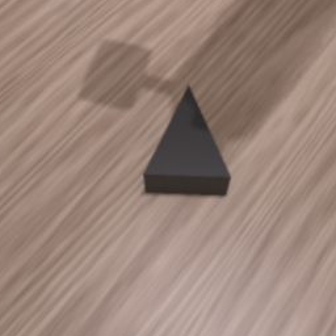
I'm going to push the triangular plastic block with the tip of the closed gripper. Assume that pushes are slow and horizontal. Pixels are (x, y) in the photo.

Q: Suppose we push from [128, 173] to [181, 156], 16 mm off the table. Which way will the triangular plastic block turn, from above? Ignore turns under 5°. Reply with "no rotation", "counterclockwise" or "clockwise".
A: counterclockwise
